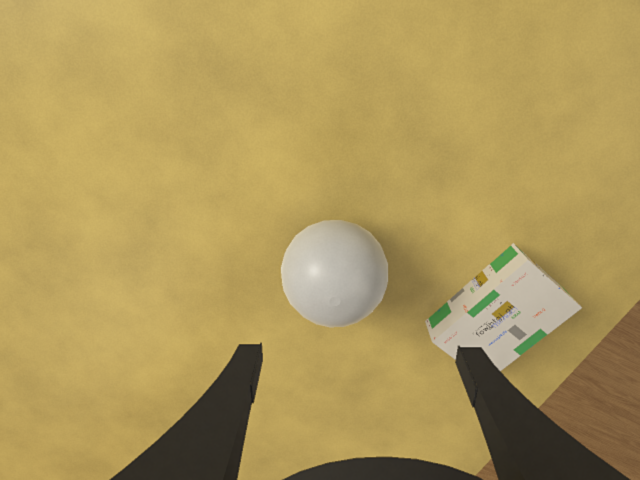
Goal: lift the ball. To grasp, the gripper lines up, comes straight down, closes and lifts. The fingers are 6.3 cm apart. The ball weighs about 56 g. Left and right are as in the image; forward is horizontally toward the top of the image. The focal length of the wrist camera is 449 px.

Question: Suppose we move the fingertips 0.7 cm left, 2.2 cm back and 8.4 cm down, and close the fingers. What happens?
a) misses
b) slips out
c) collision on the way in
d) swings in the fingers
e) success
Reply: e

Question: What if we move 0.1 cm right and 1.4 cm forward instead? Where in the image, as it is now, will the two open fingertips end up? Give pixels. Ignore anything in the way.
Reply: (264, 315) and (465, 317)

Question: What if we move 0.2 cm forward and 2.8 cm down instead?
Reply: (272, 301) and (438, 303)
